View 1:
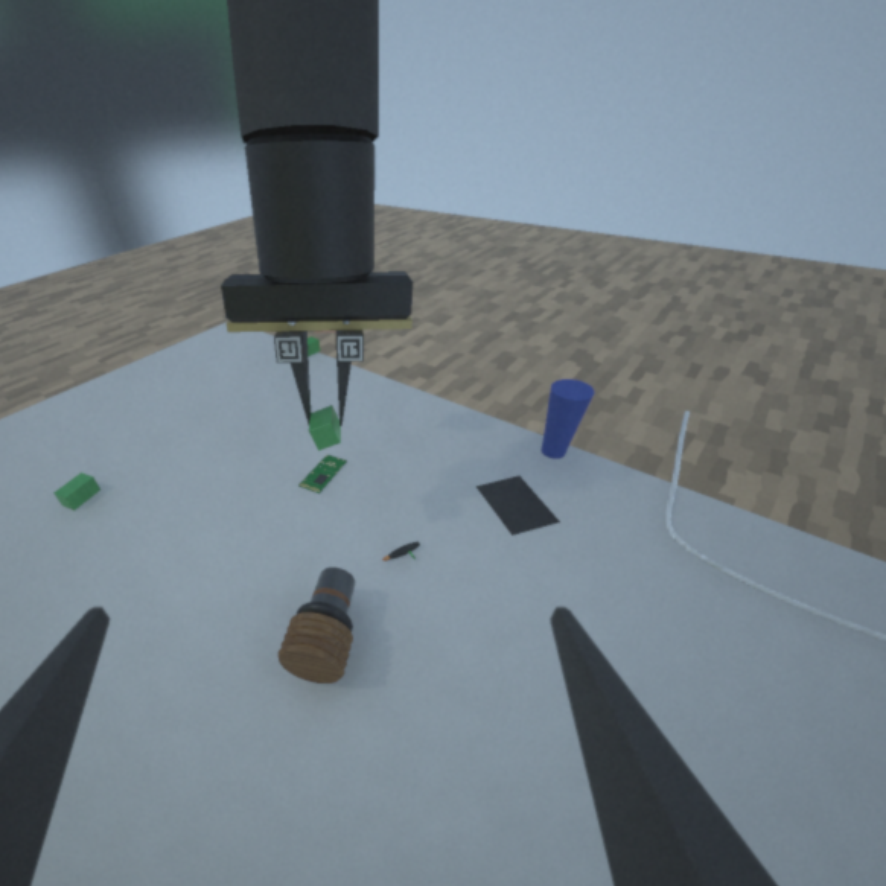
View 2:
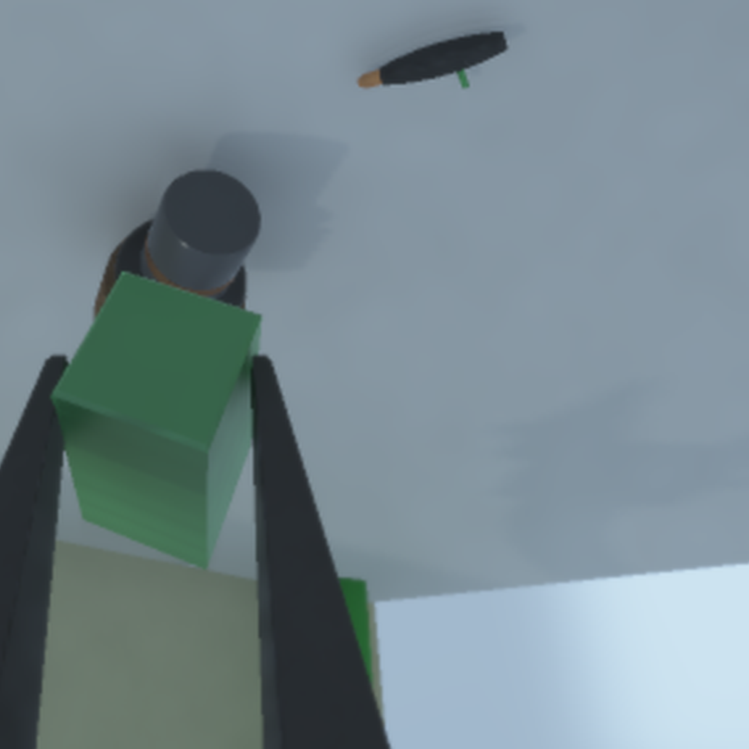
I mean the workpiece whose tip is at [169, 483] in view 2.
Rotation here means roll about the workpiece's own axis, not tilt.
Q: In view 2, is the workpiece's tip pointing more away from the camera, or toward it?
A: Away
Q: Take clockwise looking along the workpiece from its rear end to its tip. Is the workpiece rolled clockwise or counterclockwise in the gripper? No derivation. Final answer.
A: Clockwise
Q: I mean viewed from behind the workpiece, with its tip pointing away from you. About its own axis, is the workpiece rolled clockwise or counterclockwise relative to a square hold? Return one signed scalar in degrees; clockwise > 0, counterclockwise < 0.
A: 21
